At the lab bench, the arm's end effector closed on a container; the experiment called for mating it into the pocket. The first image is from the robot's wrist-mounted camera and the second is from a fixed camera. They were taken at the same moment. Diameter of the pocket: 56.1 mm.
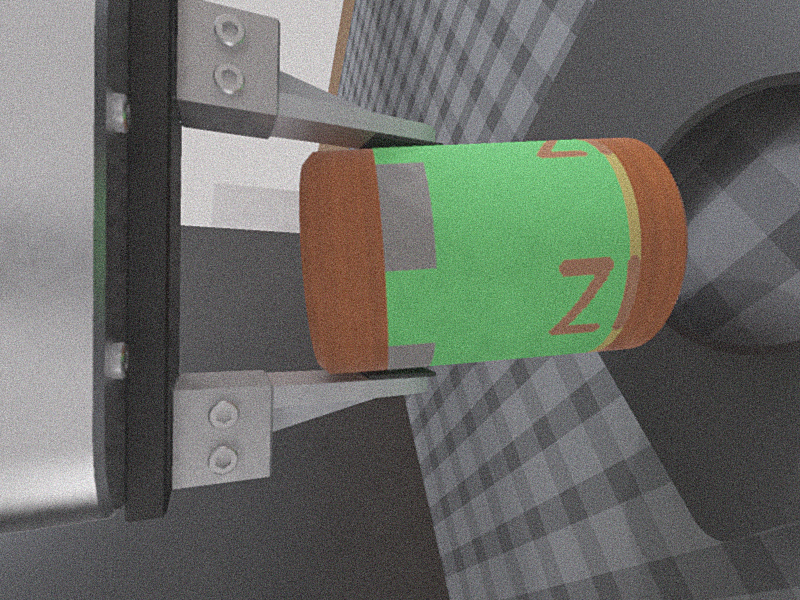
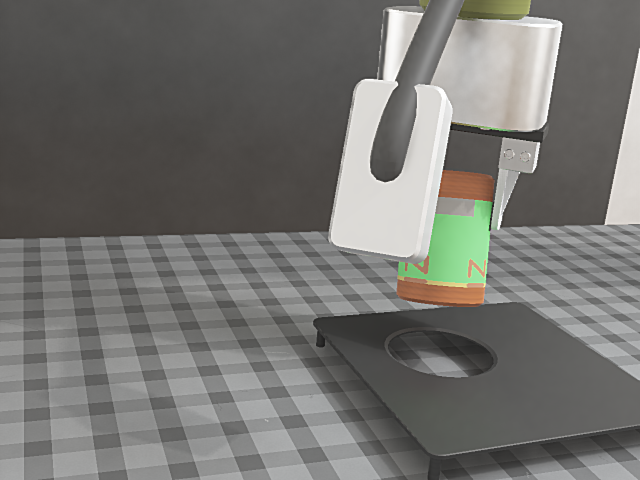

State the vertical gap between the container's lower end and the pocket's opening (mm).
23 mm

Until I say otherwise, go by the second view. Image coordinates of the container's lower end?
(439, 301)

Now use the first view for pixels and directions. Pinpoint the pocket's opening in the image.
(739, 220)

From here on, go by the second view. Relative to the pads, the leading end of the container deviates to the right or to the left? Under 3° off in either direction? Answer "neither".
right

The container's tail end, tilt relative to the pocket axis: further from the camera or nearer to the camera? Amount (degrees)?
further, 16°

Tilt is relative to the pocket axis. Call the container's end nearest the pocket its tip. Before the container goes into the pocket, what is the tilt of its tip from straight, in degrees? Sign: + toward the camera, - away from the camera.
+16°

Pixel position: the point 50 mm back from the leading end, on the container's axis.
(447, 208)

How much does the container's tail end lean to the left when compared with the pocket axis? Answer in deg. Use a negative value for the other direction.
3

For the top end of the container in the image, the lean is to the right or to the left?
left

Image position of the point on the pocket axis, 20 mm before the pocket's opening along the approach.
(445, 316)

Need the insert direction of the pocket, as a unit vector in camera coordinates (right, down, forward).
[-0.08, 0.95, 0.31]

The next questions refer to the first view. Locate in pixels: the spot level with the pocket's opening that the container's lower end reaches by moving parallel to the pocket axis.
(691, 251)

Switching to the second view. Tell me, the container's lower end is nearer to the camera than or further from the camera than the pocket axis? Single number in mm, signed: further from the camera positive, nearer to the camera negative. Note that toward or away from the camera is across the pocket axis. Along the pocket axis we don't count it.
12

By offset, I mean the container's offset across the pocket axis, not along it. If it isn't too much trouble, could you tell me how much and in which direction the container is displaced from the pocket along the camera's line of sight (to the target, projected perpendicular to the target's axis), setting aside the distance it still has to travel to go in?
12 mm away from the camera

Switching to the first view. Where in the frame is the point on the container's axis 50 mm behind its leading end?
(402, 260)

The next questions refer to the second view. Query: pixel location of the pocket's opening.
(440, 350)

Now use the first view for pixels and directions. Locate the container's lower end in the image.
(620, 245)

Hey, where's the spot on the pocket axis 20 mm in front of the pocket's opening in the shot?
(674, 212)

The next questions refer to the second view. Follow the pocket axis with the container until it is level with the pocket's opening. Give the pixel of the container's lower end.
(433, 340)

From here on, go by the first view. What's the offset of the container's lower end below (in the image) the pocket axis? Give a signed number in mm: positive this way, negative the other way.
8
